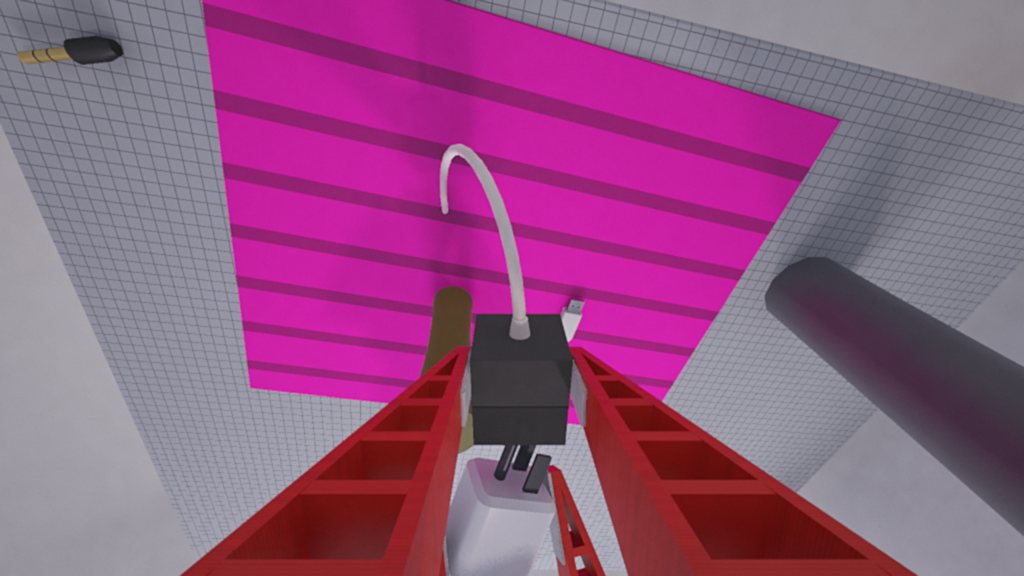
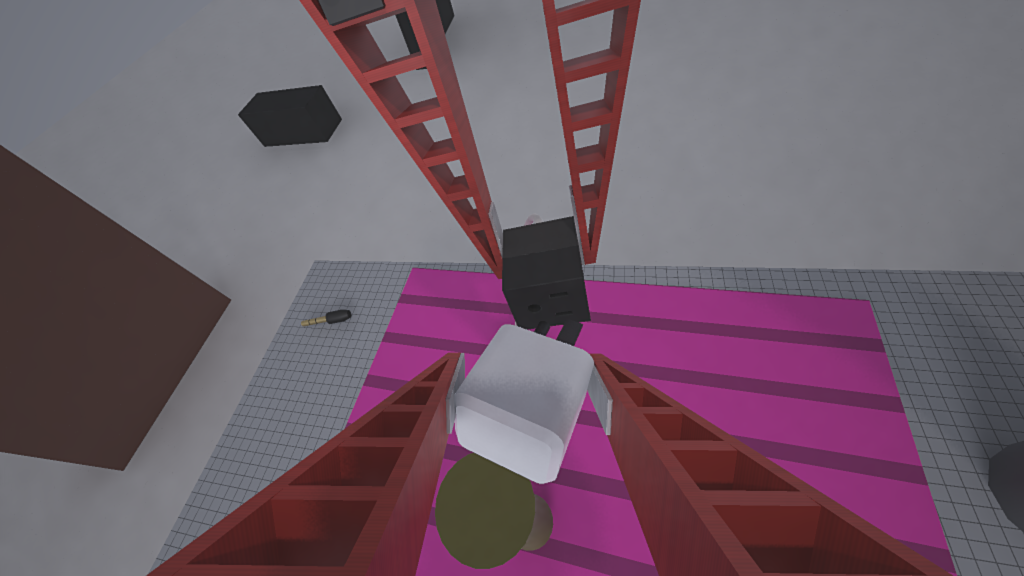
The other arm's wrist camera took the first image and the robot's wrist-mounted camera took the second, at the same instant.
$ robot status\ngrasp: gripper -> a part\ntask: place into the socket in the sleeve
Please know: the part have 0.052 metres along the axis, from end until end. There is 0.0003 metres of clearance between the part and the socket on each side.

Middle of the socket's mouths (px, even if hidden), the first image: [518, 415]
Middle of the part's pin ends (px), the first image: [526, 442]
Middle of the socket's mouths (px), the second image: [548, 306]
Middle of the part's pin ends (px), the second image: [559, 329]
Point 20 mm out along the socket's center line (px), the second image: [552, 349]
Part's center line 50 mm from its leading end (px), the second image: [503, 440]
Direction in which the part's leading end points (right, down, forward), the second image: [0.42, -0.55, 0.72]
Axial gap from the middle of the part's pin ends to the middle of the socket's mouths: 13 mm
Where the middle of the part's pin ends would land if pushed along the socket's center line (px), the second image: [556, 303]
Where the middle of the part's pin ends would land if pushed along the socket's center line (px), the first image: [527, 417]
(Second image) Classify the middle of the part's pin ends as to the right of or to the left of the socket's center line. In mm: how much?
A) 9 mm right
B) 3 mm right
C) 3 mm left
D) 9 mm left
B
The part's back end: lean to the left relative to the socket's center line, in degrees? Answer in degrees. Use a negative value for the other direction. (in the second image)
+22
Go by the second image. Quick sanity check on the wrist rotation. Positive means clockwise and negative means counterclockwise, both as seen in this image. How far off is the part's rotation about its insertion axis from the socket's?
15°
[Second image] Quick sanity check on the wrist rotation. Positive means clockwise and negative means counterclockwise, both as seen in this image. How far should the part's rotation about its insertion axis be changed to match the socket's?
-15°
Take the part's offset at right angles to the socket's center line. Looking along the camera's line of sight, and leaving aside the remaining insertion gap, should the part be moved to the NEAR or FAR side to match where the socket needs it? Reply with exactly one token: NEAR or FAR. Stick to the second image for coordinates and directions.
FAR
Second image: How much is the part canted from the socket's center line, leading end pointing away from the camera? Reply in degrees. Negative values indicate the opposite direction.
+16
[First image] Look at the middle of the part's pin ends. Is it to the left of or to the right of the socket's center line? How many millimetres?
Right, 4 mm
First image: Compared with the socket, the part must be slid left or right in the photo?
Left
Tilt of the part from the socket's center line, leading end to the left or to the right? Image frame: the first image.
Right
